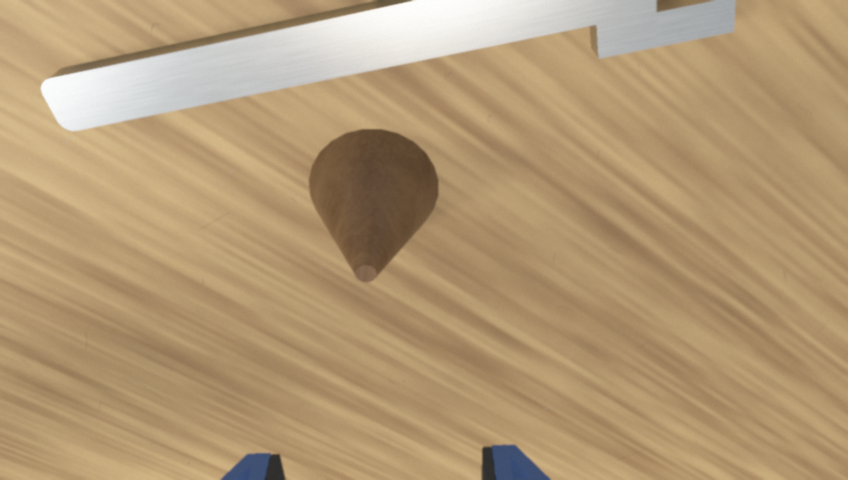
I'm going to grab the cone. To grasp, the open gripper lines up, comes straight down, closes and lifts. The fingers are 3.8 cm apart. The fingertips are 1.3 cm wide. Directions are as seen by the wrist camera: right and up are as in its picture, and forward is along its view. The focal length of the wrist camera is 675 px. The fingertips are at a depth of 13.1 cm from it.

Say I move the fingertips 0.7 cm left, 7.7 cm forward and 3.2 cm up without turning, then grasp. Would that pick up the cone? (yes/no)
no
